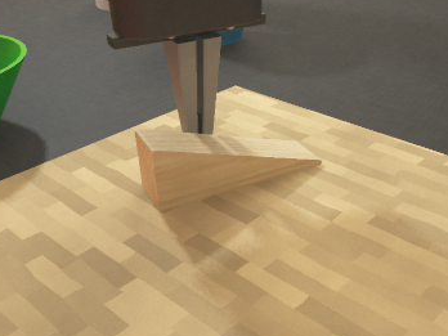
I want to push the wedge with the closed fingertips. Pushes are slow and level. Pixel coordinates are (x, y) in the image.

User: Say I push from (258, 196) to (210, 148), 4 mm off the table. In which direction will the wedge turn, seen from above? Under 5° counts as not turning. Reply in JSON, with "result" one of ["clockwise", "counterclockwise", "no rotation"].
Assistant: {"result": "counterclockwise"}
